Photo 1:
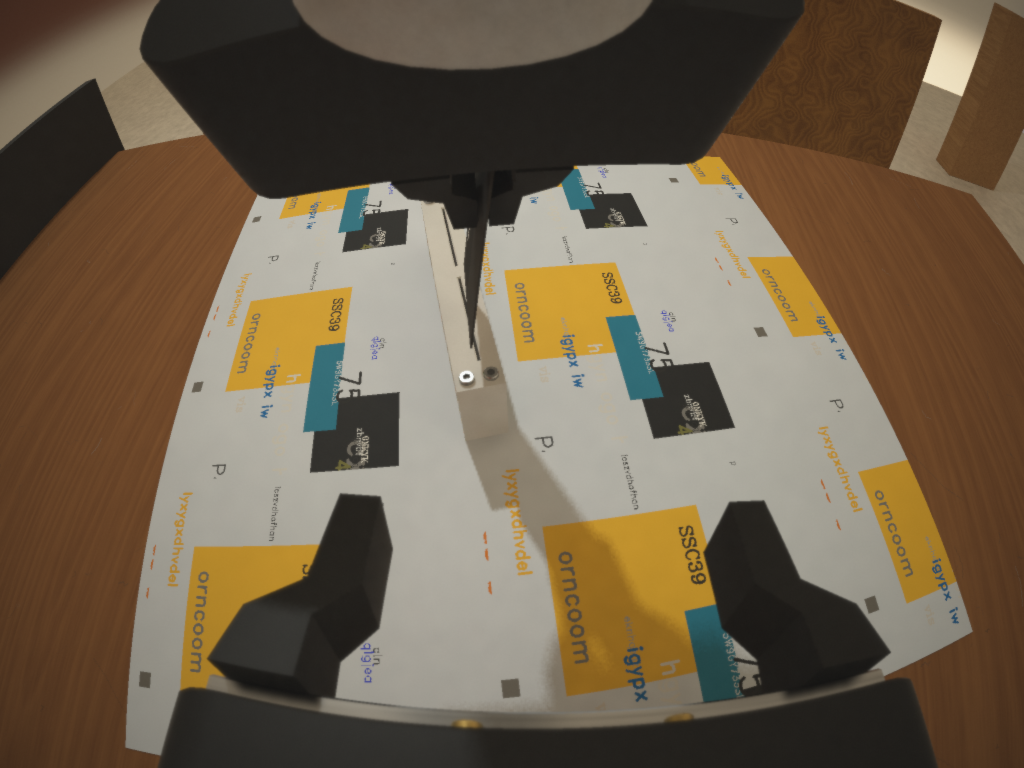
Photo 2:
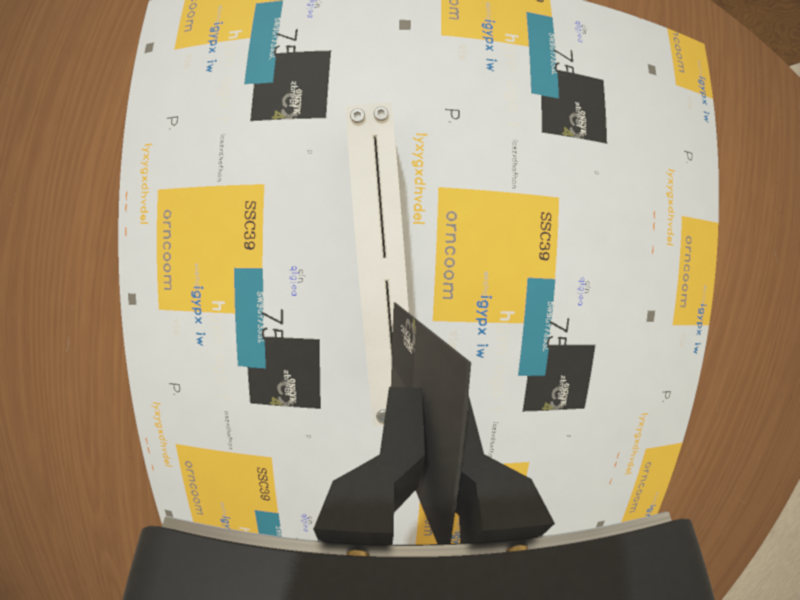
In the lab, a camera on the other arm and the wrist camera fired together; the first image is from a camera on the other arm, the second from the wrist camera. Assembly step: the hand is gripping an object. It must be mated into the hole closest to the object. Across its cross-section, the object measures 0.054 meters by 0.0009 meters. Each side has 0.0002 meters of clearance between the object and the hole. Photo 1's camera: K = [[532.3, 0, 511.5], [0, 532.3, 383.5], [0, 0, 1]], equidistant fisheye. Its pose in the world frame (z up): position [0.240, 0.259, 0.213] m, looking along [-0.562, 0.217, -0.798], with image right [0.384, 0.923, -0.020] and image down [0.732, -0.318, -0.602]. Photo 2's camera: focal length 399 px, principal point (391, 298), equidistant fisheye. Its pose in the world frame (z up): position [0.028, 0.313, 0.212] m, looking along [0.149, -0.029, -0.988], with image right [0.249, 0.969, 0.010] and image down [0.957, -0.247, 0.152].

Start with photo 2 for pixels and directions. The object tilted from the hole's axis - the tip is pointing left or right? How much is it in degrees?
left, 9 deg
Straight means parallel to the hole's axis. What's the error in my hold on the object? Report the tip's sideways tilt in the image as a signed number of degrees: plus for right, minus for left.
-9°
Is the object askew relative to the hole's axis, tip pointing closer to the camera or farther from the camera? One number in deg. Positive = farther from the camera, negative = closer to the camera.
1
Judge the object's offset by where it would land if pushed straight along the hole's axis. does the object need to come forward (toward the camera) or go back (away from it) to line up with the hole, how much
forward, 7 mm
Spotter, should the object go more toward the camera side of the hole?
Yes
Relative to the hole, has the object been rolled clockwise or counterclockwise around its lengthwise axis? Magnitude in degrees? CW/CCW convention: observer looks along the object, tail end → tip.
clockwise, 6 deg
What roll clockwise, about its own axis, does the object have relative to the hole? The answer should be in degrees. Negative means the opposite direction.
6
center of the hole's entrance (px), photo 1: (468, 315)
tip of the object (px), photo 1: (467, 302)
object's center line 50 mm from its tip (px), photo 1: (478, 204)
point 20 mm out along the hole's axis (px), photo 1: (464, 283)
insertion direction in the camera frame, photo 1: [0.02, 0.60, 0.80]
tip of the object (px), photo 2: (392, 366)
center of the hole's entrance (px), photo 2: (391, 340)
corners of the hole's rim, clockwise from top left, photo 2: (385, 283), (388, 283), (397, 394), (394, 394)
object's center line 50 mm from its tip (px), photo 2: (420, 414)
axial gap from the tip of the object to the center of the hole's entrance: 15 mm
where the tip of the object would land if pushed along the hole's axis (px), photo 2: (391, 355)
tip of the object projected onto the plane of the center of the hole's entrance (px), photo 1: (470, 326)
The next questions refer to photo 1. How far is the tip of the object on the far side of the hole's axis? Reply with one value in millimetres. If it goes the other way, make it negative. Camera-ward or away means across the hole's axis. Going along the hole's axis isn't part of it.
-7
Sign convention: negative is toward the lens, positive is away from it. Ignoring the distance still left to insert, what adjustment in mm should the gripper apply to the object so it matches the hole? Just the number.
7
